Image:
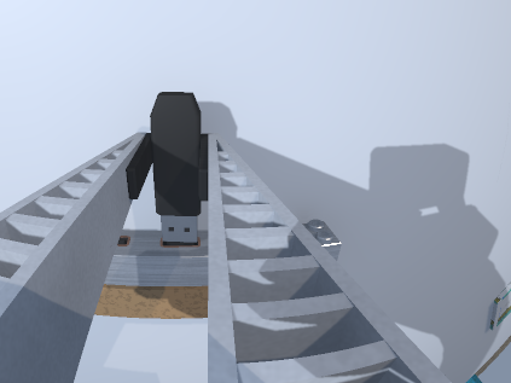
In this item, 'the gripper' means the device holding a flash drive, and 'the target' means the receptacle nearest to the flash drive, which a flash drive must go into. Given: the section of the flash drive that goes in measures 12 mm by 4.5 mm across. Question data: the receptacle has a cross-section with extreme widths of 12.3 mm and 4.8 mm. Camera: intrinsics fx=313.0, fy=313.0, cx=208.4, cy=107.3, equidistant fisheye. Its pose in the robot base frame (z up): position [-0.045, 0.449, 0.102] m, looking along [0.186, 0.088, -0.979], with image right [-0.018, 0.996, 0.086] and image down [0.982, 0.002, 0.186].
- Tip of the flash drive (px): (180, 238)
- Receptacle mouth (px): (180, 241)
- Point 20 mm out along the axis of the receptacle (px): (179, 192)
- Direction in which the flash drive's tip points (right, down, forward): [-0.01, 0.97, 0.25]
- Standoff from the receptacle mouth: 1.5 mm
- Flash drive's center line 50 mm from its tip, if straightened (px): (178, 95)
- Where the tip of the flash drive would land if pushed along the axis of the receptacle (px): (180, 241)

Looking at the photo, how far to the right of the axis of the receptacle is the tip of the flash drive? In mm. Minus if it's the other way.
0.0

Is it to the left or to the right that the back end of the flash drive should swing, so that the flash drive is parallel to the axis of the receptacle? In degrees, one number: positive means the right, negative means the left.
0.9

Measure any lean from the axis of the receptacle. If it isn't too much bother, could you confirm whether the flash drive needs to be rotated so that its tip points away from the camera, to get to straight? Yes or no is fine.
No

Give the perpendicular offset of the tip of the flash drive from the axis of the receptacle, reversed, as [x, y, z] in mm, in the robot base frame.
[0.0, 0.0, 0.0]

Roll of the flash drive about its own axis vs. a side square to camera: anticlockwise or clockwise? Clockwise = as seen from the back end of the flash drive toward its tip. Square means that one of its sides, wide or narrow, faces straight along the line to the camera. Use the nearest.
Clockwise

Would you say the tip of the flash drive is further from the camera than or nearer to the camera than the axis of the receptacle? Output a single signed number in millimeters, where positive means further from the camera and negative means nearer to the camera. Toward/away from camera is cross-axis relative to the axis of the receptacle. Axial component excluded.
0.0
